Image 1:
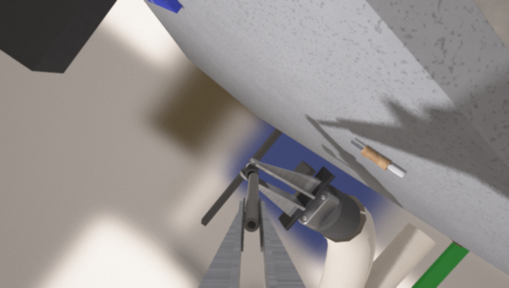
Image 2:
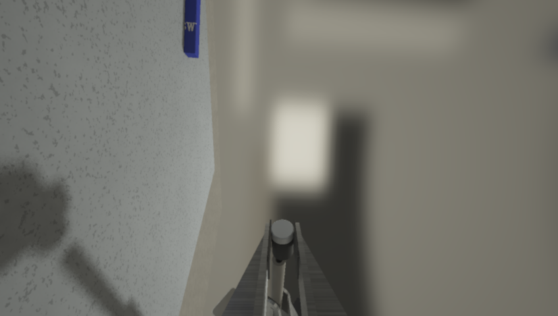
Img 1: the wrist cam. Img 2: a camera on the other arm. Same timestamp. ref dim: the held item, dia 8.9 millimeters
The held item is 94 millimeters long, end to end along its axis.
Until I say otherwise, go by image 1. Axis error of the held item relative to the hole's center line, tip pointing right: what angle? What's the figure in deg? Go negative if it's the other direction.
1

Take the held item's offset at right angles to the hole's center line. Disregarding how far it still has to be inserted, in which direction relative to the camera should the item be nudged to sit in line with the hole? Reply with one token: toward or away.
away

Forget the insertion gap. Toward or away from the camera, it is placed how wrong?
Too much toward the camera

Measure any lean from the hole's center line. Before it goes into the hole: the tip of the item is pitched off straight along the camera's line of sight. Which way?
Away from the lens

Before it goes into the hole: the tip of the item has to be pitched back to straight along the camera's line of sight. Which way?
Toward the lens
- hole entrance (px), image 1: (251,175)
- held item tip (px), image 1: (253,177)
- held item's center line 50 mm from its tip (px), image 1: (252,197)
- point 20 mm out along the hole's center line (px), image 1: (251,183)
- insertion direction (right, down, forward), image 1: [0.00, -0.22, 0.98]
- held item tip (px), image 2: (279,259)
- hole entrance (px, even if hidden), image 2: (282,250)
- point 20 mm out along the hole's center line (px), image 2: (282,265)
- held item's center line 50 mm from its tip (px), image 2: (277,288)
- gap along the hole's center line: 10.6 mm
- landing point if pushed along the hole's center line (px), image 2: (278,250)
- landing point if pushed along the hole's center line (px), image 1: (253,173)

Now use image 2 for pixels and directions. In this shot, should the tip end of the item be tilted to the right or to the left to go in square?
It should be tilted to the left.

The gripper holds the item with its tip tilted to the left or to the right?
The tip is tilted to the right.

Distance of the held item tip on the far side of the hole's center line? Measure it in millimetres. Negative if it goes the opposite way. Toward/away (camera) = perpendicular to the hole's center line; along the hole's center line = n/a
-0.2
